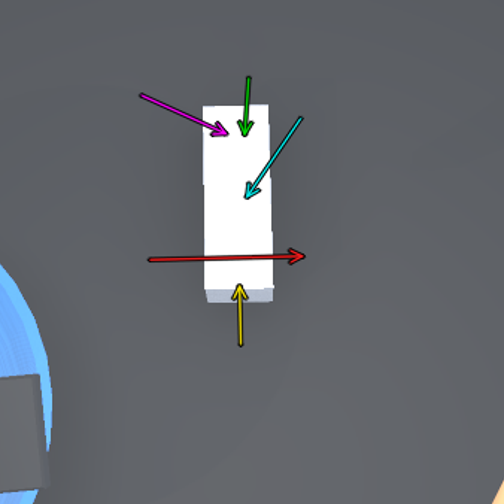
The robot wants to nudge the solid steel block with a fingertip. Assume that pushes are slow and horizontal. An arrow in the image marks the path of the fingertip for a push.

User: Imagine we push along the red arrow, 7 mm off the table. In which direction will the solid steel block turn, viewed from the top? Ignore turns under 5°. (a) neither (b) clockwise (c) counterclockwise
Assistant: c
